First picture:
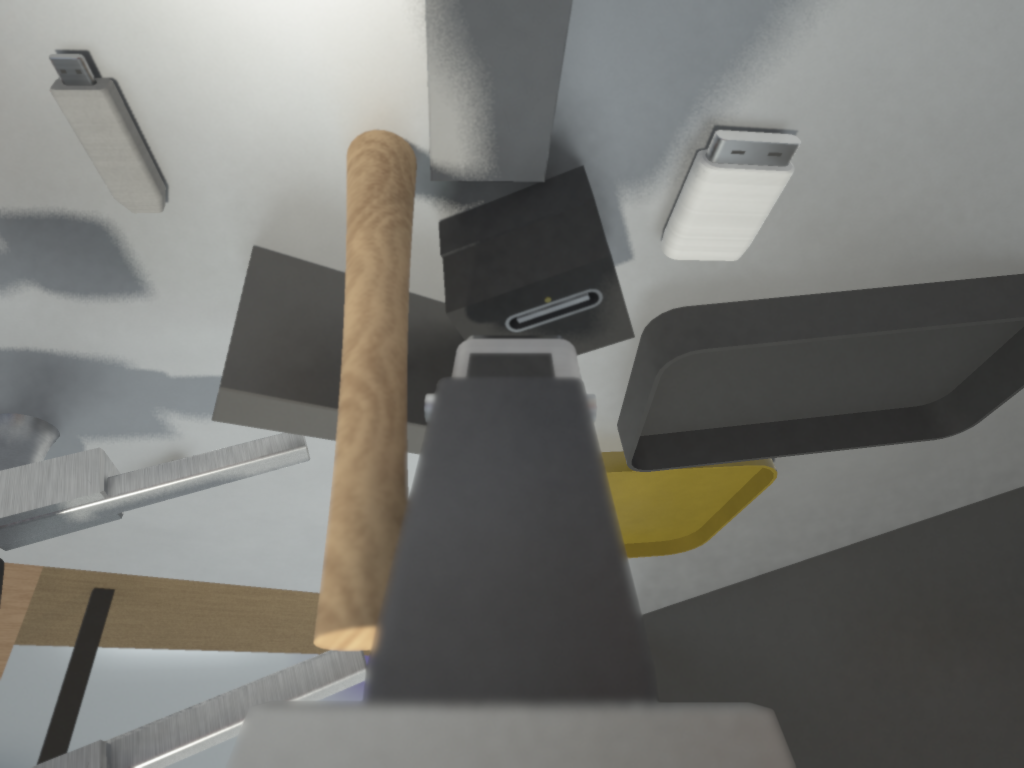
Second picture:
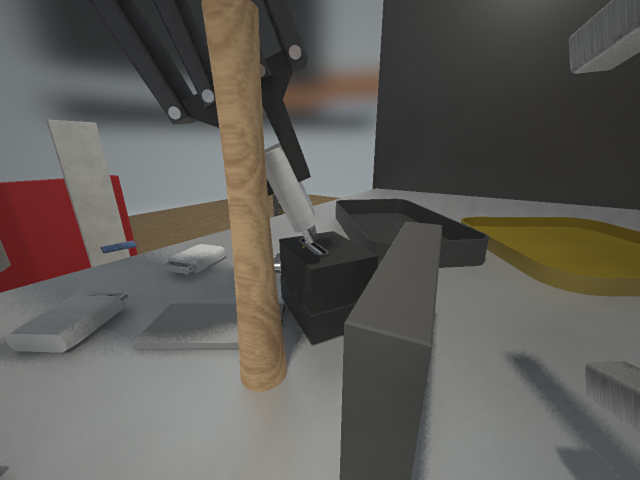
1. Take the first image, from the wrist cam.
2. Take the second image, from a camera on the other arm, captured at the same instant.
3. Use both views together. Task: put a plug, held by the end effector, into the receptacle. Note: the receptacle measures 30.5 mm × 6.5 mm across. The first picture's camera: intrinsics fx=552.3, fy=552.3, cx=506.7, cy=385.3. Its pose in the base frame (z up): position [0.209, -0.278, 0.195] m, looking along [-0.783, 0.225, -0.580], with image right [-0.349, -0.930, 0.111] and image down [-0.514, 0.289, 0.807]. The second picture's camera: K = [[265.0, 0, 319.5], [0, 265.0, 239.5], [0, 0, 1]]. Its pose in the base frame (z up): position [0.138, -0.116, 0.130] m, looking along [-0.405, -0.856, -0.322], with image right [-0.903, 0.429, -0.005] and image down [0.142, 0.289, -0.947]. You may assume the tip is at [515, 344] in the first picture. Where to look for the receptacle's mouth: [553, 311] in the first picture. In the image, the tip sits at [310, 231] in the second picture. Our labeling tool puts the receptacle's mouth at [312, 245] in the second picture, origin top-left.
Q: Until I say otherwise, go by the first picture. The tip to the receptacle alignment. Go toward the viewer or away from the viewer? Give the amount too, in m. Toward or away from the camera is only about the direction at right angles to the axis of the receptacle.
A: 0.0039 m away

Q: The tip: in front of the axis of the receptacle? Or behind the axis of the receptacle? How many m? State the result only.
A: 0.0039 m in front

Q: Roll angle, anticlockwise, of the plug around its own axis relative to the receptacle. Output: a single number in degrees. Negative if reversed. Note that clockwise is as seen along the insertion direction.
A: -22

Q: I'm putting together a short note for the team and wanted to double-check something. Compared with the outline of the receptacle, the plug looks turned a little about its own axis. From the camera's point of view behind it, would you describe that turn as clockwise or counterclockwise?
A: Clockwise

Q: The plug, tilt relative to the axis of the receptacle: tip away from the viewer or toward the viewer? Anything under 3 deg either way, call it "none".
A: away

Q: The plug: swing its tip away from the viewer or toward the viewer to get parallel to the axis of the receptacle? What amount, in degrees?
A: 24 deg toward

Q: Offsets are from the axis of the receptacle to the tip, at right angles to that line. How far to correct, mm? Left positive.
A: -13.5 mm

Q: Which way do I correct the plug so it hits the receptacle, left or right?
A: right
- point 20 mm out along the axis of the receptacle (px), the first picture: [563, 359]
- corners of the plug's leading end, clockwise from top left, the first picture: [466, 334], [565, 334], [564, 353], [467, 353]
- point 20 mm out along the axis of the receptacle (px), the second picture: [312, 214]
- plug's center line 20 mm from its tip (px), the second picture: [295, 199]
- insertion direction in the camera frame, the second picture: [0.00, 0.95, 0.32]
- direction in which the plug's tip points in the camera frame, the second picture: [0.39, 0.82, 0.43]
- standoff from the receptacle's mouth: 0.0138 m
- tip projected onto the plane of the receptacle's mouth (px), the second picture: [311, 254]
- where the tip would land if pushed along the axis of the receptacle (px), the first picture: [510, 311]

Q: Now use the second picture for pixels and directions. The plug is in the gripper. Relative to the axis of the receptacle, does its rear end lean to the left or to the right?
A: left

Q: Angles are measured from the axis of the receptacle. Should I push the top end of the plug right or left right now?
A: Right

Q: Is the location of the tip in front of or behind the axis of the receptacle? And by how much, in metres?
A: 0.0140 m in front

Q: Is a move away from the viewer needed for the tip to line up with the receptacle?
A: yes
